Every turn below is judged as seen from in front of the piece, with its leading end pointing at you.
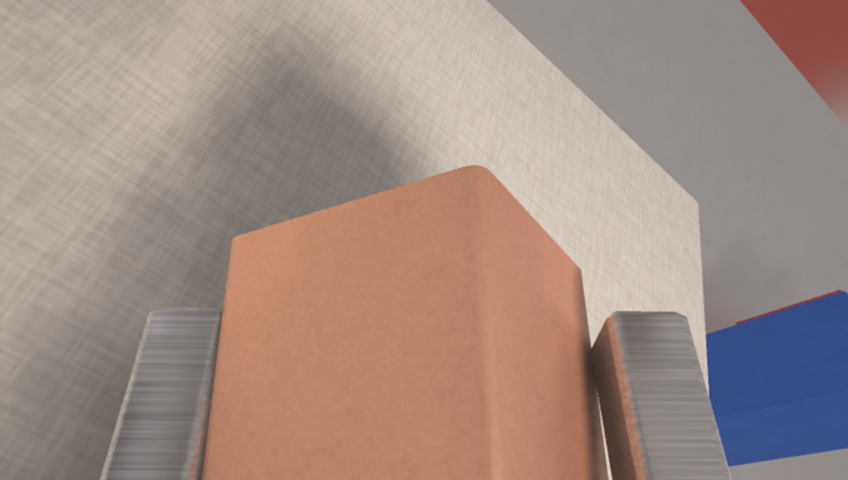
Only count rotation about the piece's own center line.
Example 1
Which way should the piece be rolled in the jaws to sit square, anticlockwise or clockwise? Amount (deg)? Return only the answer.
30.2° anticlockwise
